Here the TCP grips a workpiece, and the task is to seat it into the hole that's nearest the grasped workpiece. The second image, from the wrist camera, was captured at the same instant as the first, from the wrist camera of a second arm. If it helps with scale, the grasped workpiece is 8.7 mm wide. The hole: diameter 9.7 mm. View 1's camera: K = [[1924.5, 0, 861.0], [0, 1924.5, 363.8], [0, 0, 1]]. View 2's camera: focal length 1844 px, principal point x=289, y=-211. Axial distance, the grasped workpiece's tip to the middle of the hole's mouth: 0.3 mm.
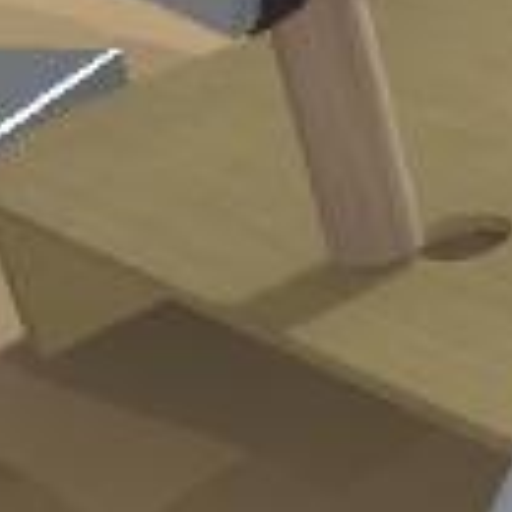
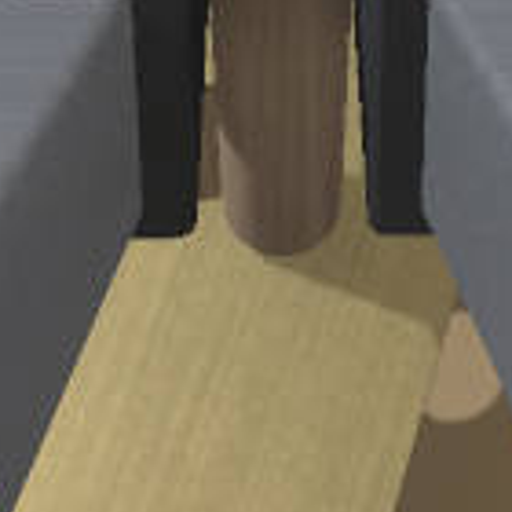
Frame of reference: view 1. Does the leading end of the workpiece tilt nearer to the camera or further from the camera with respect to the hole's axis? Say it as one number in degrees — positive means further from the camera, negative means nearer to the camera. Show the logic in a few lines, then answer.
If it were straight, the workpiece would be seen about 64° from end-on
It's seen about 64° from end-on
Its top leans 64 - 64 = 0°
So: 0

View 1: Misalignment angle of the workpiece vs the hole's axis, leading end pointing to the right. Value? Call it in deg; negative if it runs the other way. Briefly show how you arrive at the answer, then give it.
Leading end at x=379, y=256
20 mm back along its center line: x=328, y=58
If it were straight, that would be at x=328, y=58
The difference has a component of 0.0 px to the right
At about 11.55 px/mm, that's 0.0 / 11.55 = 0.0 mm
Its top leans asin(0.0 / 20) = 0° that way
So: 0

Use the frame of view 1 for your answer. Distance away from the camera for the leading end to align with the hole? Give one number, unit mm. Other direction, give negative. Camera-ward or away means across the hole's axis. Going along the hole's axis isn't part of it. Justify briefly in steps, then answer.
View 1: leading end at x=379, y=256, hole at x=462, y=236
View 2: leading end at x=282, y=206, hole at x=202, y=141
Let g be the gap along the axis, d the offset away from view 1's camera, and s the offset to the right in view 1
s ≈ -8.0 mm
In view 1 it looks -0.3 mm out along the axis: 0.9 g + 0.43 d + 0.01 s = -0.3
In view 2 it looks 5.4 mm across the axis (right is positive): -0.84 d - 0.55 s = 5.4
Solving: g = 0.3 mm, d = -1.2 mm
So: 1.2

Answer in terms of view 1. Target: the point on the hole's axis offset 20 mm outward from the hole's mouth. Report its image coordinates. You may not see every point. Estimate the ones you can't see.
x=417, y=40

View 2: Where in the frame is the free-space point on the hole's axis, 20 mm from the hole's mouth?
x=191, y=1

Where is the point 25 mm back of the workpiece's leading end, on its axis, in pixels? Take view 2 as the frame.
x=280, y=31

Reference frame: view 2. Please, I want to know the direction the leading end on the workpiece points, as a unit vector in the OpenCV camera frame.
[0.00, 0.61, 0.79]

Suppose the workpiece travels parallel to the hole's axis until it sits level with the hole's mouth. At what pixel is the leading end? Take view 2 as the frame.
x=282, y=208

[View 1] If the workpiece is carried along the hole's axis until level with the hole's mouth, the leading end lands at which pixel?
x=380, y=259

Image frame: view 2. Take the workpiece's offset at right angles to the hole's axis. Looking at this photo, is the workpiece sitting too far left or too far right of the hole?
It's sitting too far right.
